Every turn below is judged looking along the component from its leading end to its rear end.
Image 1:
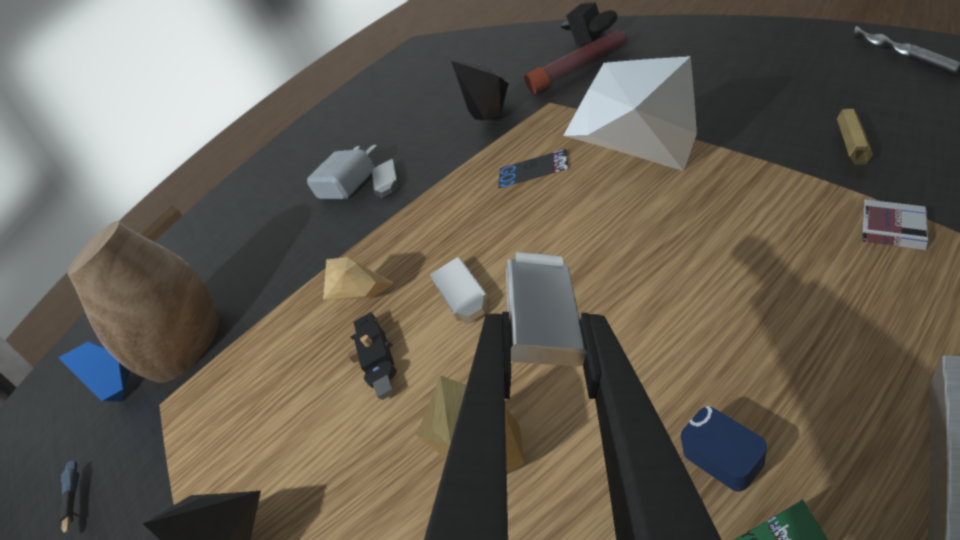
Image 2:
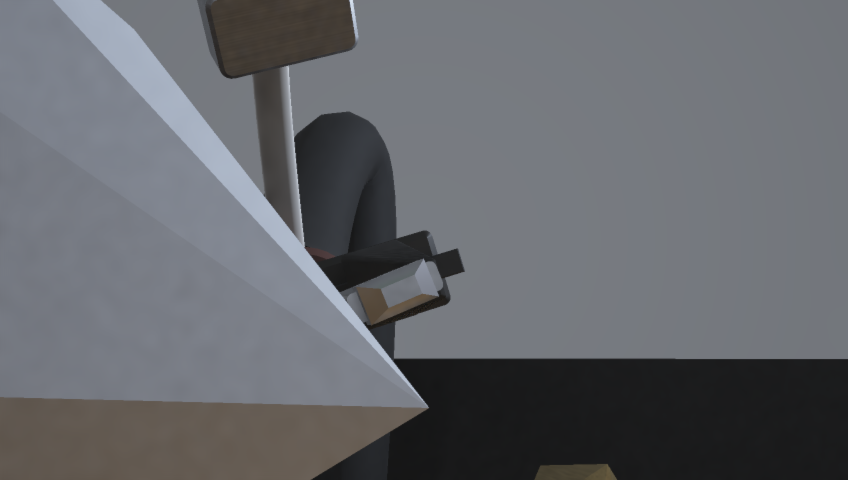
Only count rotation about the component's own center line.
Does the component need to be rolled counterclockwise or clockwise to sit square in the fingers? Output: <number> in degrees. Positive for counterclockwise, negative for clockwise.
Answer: -5.5
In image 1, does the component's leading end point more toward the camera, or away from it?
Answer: Away
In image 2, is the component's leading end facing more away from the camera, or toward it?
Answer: Toward
